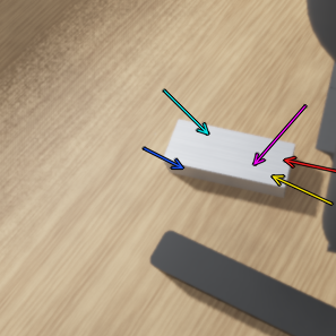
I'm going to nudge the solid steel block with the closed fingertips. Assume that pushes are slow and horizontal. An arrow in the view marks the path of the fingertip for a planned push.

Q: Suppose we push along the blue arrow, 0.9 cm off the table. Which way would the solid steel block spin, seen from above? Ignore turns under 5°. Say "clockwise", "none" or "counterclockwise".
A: counterclockwise
